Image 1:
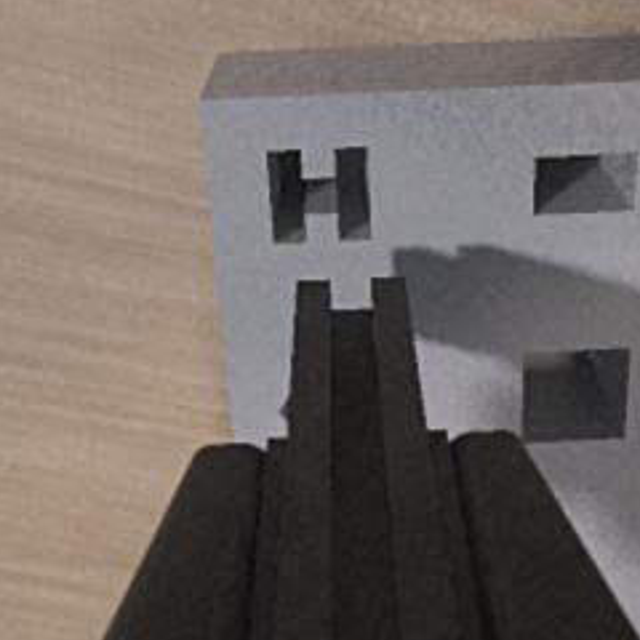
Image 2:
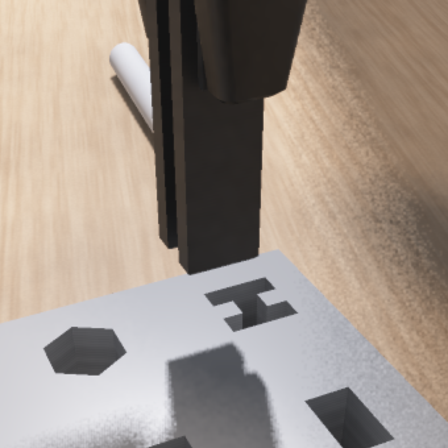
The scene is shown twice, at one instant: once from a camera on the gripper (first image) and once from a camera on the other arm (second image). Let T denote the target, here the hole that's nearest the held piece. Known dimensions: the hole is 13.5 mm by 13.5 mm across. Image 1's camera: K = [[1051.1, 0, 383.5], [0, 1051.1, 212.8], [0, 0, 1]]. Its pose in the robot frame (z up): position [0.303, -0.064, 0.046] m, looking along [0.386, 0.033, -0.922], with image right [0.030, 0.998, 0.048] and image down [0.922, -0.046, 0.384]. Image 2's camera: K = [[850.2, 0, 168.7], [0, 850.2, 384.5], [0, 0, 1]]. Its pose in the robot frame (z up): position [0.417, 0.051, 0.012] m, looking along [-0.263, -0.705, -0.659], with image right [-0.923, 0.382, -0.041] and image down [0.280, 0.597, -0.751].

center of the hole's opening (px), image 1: x=320, y=196
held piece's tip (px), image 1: x=352, y=323
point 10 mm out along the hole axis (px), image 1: x=319, y=226
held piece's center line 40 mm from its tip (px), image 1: x=361, y=543
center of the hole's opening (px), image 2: x=250, y=303
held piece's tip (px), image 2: x=208, y=250
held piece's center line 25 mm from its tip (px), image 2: x=206, y=110
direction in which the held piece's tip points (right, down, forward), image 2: [0.04, 0.75, 0.66]
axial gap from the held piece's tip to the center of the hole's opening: 16.7 mm
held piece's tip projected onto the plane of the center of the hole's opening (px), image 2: x=209, y=327
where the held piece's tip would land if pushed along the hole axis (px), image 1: x=350, y=264

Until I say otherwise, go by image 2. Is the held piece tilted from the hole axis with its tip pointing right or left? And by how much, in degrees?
0°

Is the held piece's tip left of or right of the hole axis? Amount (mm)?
left, 7.7 mm

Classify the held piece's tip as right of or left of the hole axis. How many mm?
left, 7.7 mm

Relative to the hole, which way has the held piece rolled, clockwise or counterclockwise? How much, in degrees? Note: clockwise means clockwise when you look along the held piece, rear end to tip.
0°

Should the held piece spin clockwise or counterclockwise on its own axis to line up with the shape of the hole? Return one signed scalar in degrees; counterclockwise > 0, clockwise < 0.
0

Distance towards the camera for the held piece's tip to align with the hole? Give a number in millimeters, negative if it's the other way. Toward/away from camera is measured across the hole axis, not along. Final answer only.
-7.6
